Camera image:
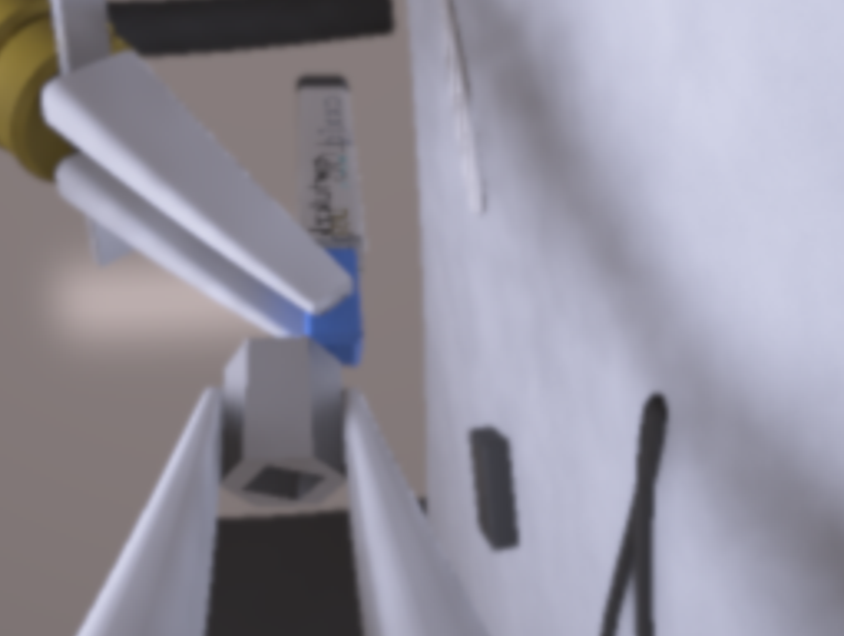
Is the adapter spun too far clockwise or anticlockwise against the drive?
clockwise
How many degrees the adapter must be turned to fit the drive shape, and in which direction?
25° counterclockwise
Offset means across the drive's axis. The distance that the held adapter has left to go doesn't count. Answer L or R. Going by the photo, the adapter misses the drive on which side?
L
